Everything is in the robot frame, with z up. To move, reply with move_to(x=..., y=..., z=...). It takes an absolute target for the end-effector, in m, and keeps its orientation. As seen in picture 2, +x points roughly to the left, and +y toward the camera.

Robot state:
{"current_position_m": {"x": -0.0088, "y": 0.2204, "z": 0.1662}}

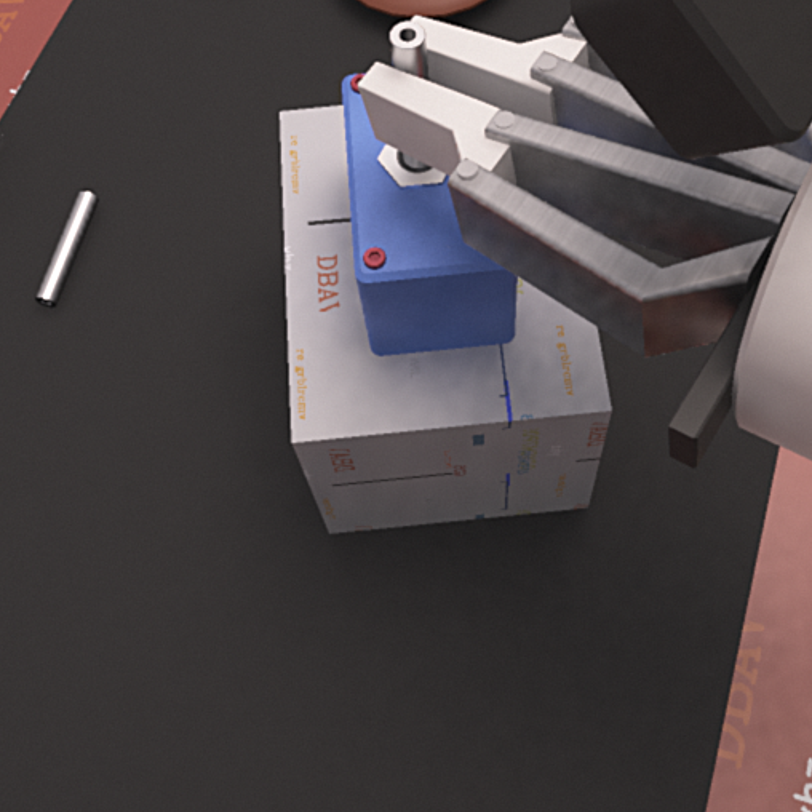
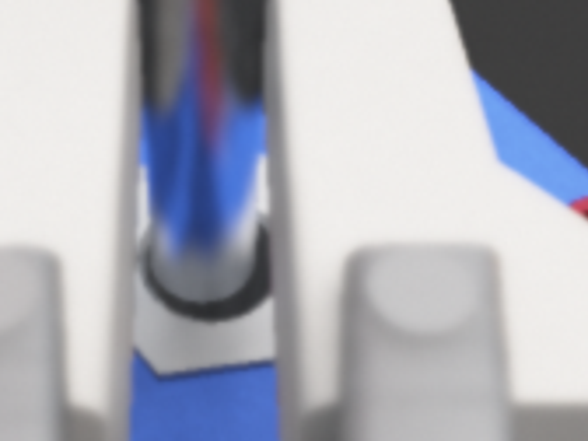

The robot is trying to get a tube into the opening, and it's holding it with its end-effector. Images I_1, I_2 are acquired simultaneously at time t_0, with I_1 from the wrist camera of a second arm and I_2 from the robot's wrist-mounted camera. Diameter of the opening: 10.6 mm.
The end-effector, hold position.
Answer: move_to(x=-0.0088, y=0.2204, z=0.1662)

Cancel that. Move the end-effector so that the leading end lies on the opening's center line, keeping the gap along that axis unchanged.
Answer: move_to(x=-0.0095, y=0.2198, z=0.1662)
